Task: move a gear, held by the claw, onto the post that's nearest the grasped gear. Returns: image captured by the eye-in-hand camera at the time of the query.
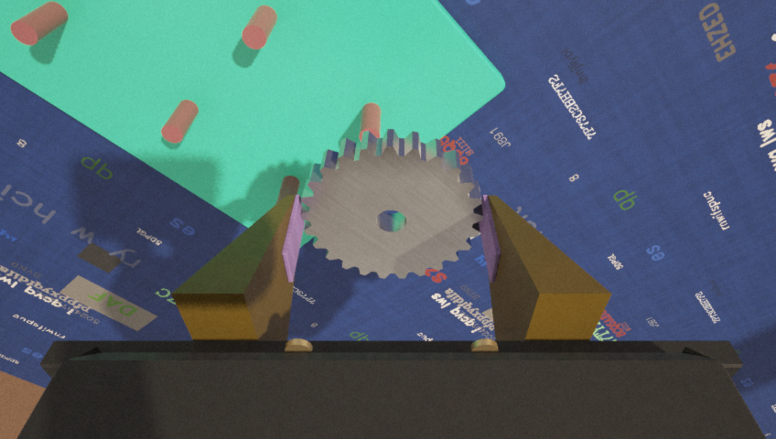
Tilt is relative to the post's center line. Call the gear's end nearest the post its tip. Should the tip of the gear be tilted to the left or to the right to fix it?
The tip should be tilted to the left.
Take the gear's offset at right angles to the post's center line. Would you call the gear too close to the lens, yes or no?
Yes
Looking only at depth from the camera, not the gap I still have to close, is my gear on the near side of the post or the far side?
It's on the near side.
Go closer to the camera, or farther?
Farther.
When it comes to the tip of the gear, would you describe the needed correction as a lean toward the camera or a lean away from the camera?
Away
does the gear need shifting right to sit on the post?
no
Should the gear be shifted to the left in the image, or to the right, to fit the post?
It should be shifted to the left.
